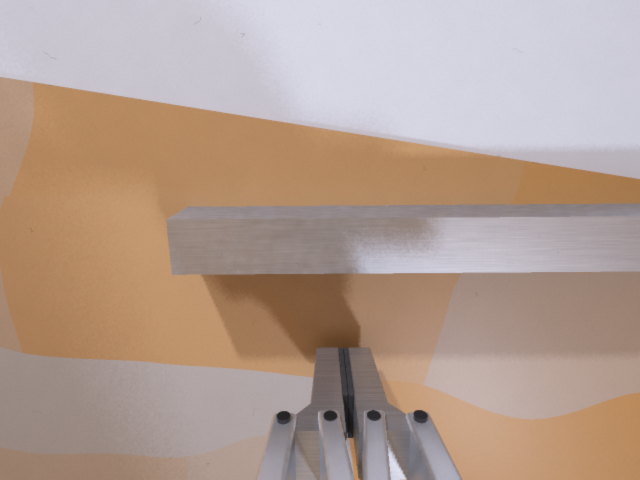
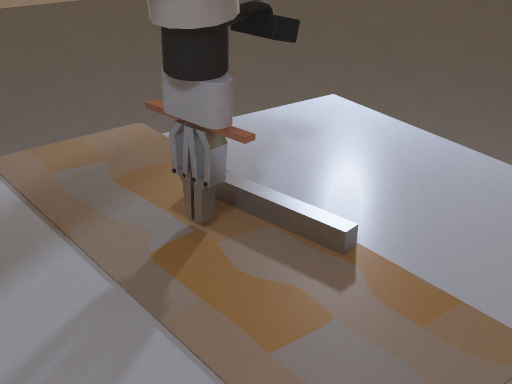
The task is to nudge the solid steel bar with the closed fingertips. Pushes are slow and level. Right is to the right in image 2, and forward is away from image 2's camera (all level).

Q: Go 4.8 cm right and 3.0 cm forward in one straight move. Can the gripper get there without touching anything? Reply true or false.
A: false
